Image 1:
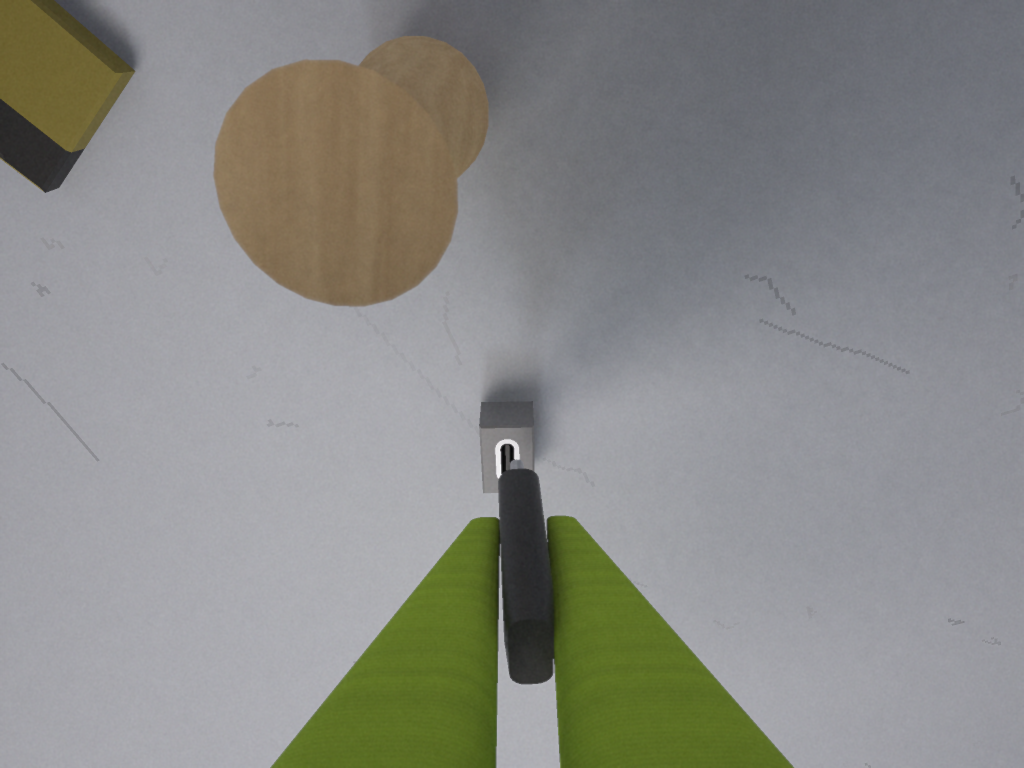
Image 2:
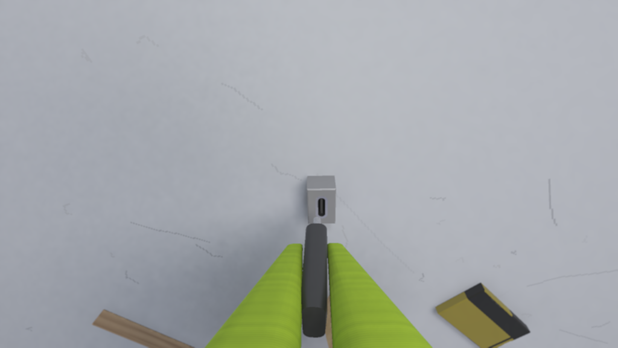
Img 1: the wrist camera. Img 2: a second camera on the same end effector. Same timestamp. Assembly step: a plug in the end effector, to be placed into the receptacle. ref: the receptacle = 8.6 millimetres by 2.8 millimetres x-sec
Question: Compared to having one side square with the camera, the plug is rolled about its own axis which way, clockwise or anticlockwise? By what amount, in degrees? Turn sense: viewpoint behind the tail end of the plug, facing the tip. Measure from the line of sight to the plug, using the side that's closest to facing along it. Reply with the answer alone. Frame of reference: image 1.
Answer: Clockwise, 3°

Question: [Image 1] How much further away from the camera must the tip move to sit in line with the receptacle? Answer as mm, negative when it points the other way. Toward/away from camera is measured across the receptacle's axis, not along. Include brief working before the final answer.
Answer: Image 1: tip at [517, 476], receptacle at [507, 461]
Image 2: tip at [317, 225], receptacle at [321, 207]
Let g be the gap along the axis, d the offset away from image 1's camera, and s the offset to the right in image 1
s ≈ 1.8 mm
In image 1 it looks 2.8 mm out along the axis: 0.58 g + 0.81 d - 0.01 s = 2.8
In image 2 it looks 6.4 mm out along the axis: 0.61 g - 0.79 d - 0.05 s = 6.4
Solving: g = 7.9 mm, d = -2.1 mm
Answer: +2.1

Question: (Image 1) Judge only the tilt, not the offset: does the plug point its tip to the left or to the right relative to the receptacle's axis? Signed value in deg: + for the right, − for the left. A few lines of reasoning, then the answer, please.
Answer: Tip at [517, 476]
30 mm back along its center line: [527, 603]
If it were straight, that would be at [518, 603]
The difference has a component of 9.0 px to the right
At about 6.94 px/mm, that's 9.0 / 6.94 = 1.3 mm
Its tail end leans asin(1.3 / 30) = 2° that way, so its tip points to the left
Answer: -2
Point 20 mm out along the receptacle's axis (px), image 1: [506, 530]
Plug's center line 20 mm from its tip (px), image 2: [315, 268]
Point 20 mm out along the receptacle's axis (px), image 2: [323, 245]
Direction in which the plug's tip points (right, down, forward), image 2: [0.04, -0.53, 0.85]
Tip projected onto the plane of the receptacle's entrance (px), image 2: [316, 211]
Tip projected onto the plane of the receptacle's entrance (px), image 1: [516, 452]
